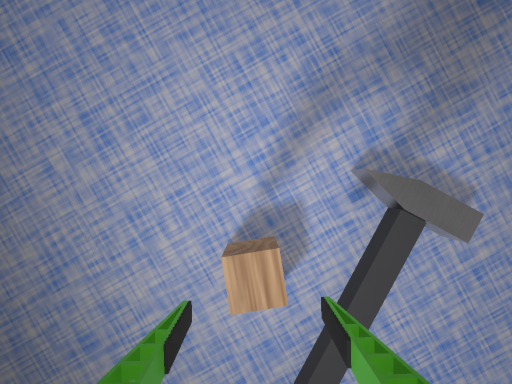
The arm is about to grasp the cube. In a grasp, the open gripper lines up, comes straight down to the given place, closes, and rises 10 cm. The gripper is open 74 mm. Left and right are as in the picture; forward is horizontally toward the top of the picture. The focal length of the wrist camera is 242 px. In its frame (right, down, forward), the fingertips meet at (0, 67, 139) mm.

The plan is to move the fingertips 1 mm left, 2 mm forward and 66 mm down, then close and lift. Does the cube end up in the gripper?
Yes

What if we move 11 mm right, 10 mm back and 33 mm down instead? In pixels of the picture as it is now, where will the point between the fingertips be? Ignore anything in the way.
(270, 299)

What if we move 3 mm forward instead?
(256, 304)

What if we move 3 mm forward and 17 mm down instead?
(256, 290)

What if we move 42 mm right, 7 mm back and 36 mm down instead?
(313, 294)
